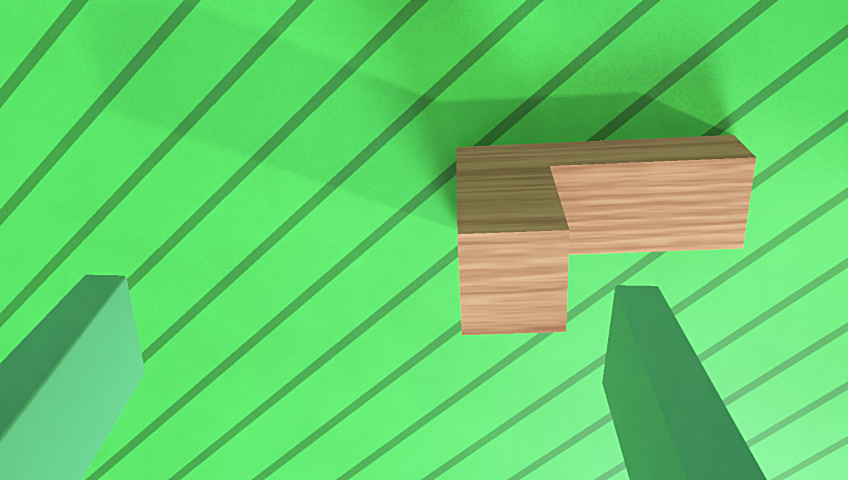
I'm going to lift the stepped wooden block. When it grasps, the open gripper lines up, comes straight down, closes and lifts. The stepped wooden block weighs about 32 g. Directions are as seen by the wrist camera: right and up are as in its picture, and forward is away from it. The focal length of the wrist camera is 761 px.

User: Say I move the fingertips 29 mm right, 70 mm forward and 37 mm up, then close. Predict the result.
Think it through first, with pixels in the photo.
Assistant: Open fingertips: [379, 127] and [661, 131]
Their height above the table: 29 mm
Way in: clear.
Between the pads: nothing. They close 5 mm to the side of it.
Answer: The fingers miss it, and close on air.
